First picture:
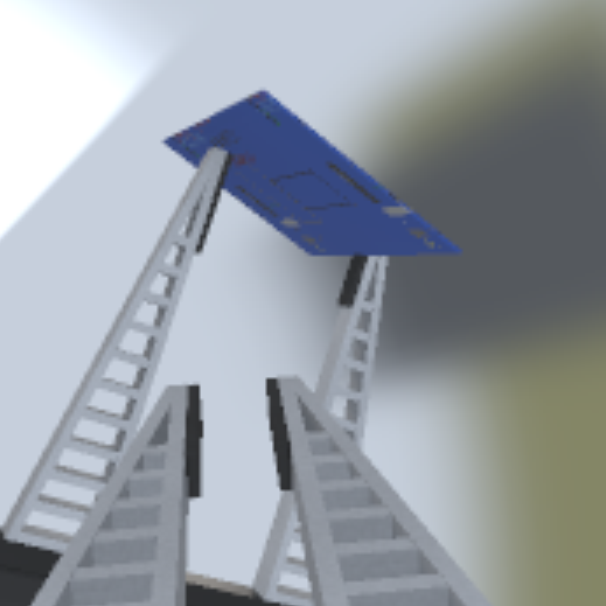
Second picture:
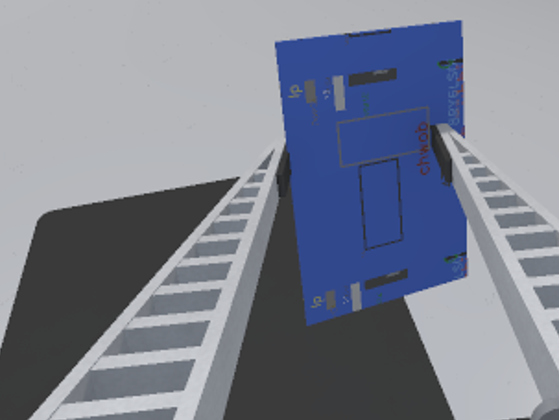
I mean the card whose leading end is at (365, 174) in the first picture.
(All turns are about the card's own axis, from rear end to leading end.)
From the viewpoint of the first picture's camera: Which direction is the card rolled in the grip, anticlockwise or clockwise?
Clockwise
